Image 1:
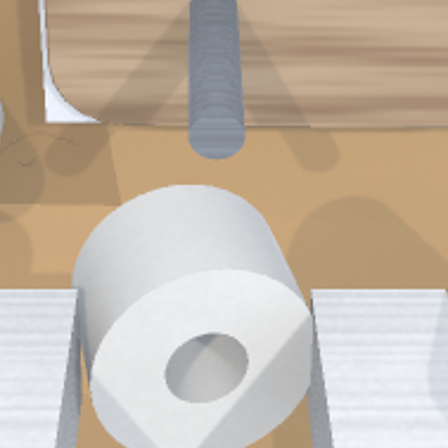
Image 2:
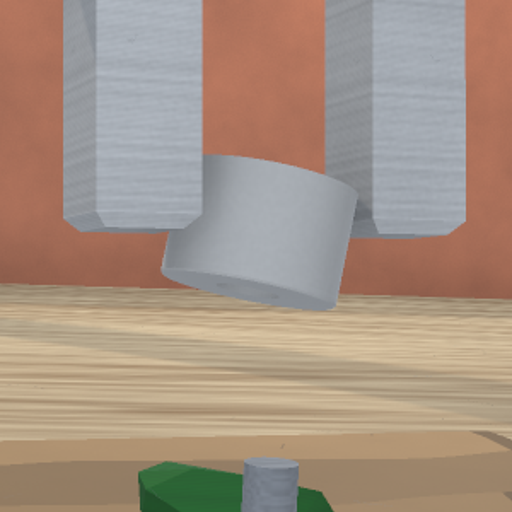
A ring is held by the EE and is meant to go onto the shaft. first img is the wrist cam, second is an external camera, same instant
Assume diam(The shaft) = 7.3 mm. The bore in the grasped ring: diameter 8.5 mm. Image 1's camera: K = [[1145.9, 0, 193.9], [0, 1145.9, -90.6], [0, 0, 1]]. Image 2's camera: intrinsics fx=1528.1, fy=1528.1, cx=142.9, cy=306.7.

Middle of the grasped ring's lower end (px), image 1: (175, 273)
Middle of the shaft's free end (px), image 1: (216, 137)
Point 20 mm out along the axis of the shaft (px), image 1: (219, 250)
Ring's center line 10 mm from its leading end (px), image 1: (195, 334)
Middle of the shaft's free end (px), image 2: (271, 462)
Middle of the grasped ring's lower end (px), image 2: (247, 290)
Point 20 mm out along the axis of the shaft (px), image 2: (279, 312)
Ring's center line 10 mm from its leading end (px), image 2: (262, 216)
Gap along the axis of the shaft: 22.9 mm
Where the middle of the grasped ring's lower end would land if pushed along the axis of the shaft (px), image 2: (238, 464)
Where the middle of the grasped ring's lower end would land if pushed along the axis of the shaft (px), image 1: (178, 140)

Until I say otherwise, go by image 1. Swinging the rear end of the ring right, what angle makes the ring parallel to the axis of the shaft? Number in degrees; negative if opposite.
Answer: -13

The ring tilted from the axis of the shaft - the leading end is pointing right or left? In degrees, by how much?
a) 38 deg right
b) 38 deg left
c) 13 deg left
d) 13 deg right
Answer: c

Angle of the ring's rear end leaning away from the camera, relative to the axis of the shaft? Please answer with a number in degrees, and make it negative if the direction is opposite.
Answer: -7

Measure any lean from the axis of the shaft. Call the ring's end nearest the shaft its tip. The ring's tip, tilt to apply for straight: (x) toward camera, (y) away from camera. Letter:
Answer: x

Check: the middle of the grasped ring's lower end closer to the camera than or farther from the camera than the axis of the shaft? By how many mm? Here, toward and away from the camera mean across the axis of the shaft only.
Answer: Farther, 0.6 mm
